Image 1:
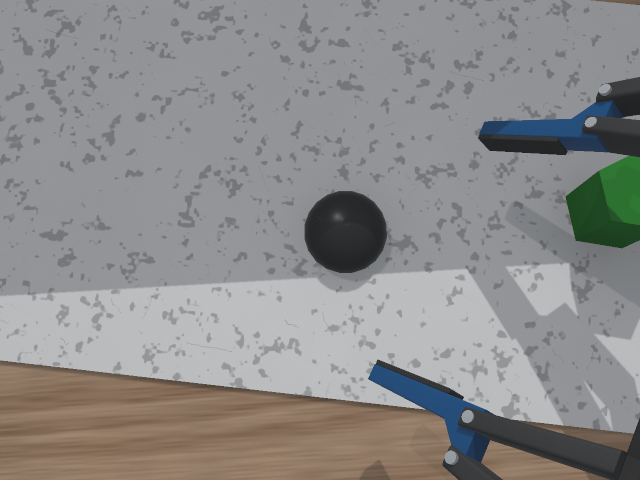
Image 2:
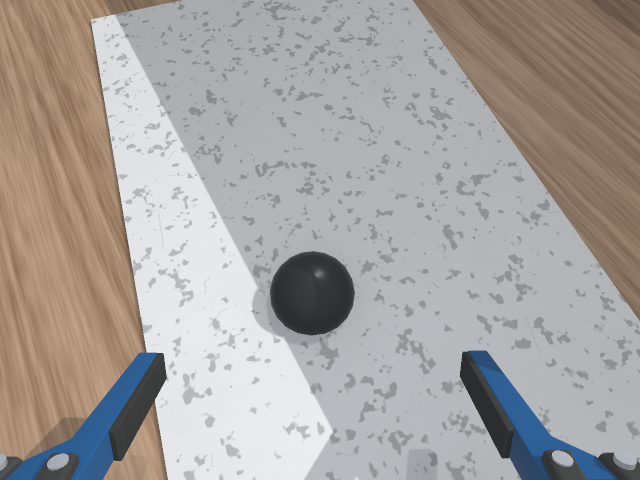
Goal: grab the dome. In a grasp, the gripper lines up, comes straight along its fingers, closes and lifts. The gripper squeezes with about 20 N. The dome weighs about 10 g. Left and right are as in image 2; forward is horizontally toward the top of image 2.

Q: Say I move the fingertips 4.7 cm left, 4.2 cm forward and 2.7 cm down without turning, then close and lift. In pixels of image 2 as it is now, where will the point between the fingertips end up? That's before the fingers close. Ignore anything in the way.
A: (213, 283)

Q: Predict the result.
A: A finger hits the dome on the way in.

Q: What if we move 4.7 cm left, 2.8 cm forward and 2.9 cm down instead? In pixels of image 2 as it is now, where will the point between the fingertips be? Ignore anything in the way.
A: (209, 314)

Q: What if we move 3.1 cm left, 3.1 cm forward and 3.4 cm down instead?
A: (247, 309)

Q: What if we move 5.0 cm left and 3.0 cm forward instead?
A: (187, 285)

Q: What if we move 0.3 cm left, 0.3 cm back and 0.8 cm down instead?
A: (306, 376)

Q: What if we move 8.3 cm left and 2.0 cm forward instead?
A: (97, 309)
